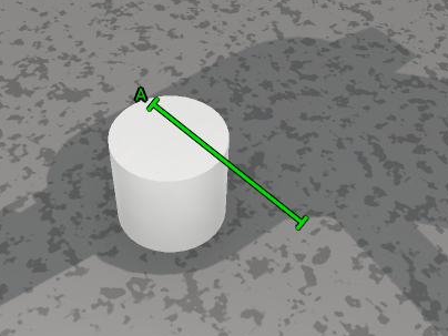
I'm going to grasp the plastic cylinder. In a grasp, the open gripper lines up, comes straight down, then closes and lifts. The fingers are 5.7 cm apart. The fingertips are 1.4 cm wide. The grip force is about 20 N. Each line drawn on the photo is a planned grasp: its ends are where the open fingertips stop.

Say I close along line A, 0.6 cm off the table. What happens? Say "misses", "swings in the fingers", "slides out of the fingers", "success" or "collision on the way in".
slides out of the fingers
